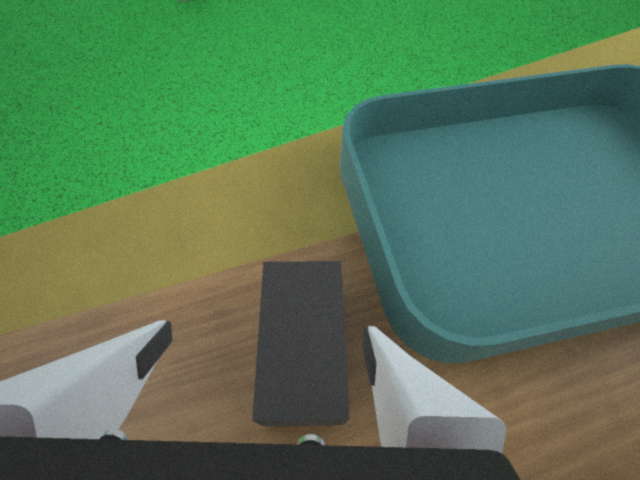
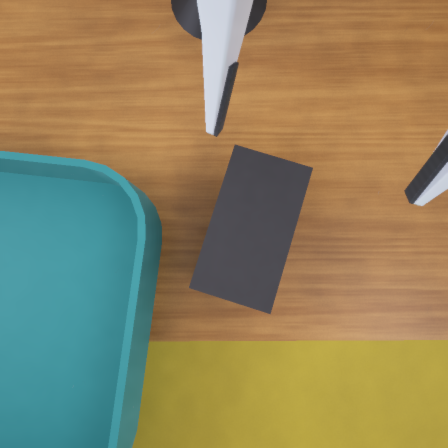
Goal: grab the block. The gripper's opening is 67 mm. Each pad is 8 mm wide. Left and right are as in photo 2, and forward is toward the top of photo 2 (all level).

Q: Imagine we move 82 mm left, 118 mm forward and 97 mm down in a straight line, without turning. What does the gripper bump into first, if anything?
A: Nothing
